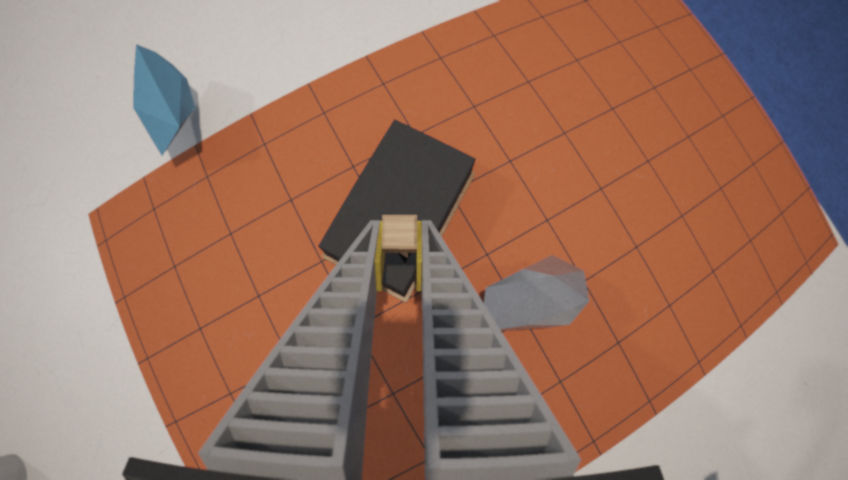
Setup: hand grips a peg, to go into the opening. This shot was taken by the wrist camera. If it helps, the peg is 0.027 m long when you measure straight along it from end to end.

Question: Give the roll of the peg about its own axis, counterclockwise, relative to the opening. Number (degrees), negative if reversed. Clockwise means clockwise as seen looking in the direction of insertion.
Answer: +27.9
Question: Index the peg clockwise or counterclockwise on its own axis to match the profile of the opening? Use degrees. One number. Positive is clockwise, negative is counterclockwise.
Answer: +27.9
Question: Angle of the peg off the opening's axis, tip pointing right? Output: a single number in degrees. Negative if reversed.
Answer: 0.0
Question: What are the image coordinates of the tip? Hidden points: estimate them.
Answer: [401, 246]
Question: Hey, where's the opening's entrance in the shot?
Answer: [404, 249]
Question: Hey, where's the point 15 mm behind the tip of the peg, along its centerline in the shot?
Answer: [400, 238]
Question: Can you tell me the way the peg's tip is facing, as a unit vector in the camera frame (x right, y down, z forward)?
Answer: [-0.02, 0.22, 0.98]
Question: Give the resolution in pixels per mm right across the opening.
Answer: 2.2
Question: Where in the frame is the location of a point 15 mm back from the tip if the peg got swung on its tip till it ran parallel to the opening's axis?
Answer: [400, 238]
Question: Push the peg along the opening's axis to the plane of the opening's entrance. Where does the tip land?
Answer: [402, 253]
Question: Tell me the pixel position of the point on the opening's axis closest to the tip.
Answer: [403, 242]
